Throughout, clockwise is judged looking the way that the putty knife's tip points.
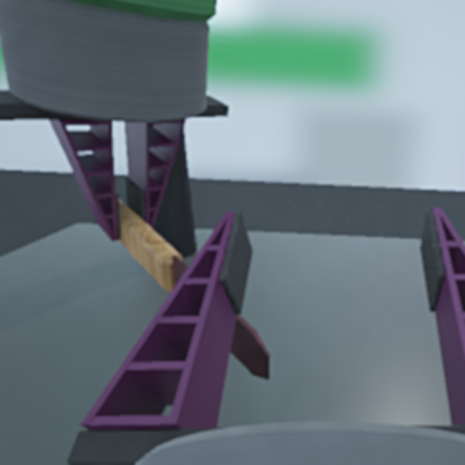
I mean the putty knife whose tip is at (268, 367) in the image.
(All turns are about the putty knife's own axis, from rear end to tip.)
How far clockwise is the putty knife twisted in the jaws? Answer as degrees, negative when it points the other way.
+6
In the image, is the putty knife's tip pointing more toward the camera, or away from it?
toward
